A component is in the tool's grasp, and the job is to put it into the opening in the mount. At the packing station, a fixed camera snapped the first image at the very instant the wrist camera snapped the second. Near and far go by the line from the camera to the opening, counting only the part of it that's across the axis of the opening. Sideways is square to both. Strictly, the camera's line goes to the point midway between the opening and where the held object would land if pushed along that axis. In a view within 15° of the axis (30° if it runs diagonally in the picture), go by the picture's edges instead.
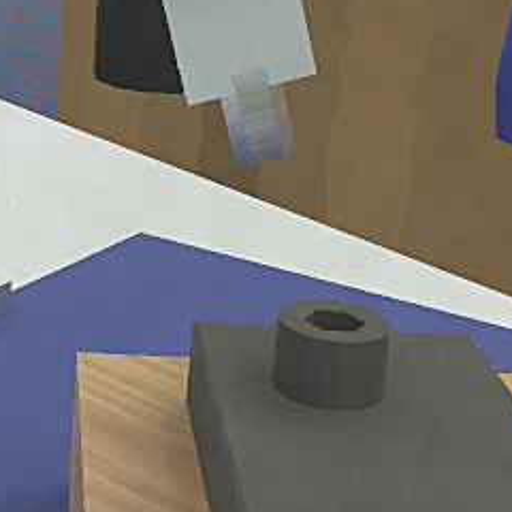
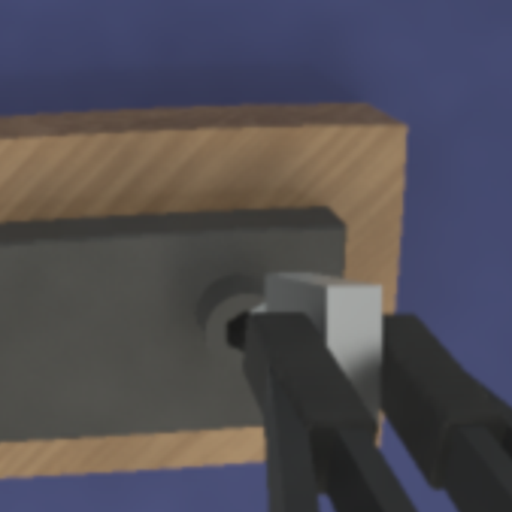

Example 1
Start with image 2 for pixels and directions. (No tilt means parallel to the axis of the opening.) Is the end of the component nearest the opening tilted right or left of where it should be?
left
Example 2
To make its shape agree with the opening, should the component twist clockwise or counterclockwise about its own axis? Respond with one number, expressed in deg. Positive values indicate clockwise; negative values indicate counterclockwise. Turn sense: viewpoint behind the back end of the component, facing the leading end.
-1
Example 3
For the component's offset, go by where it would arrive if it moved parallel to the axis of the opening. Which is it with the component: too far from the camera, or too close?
Too close to the camera, 12.3 mm.
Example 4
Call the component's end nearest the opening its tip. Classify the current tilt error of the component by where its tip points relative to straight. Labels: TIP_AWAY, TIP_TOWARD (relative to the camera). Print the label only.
TIP_AWAY
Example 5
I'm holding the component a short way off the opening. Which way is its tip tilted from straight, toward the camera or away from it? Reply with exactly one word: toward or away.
away
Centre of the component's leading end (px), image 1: (265, 155)
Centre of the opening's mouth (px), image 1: (334, 320)
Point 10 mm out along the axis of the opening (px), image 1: (341, 260)
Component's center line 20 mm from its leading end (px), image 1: (236, 28)
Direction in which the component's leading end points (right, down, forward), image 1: [0.26, 0.93, 0.27]
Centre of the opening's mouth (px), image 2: (245, 332)
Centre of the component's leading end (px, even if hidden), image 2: (272, 323)
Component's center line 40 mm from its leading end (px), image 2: (338, 352)
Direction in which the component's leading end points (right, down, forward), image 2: [0.02, -0.12, 0.99]
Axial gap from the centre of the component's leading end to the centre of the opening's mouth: 26.5 mm
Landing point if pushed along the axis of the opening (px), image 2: (242, 272)
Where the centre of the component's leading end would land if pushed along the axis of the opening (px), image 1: (249, 318)
